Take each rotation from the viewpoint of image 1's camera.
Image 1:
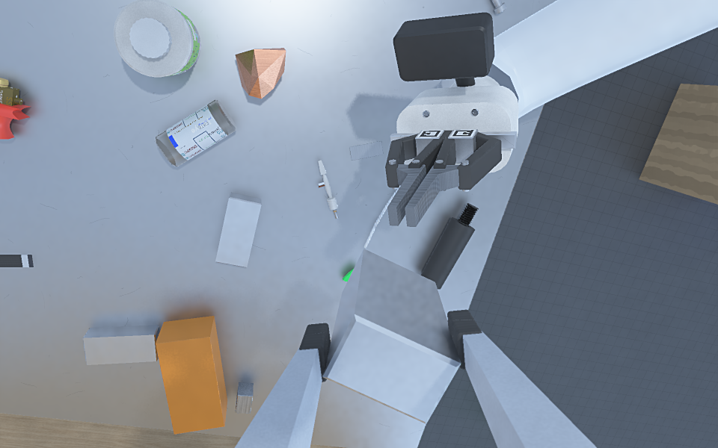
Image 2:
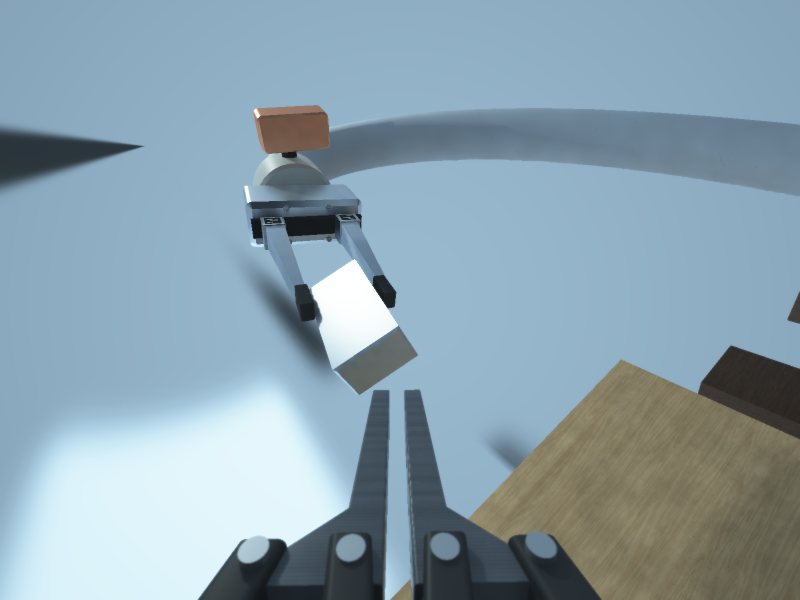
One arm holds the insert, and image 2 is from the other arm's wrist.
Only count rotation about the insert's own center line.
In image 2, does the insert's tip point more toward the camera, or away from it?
Toward
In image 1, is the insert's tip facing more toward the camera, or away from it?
Away
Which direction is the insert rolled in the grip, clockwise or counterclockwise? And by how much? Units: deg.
Clockwise, 31.5 degrees
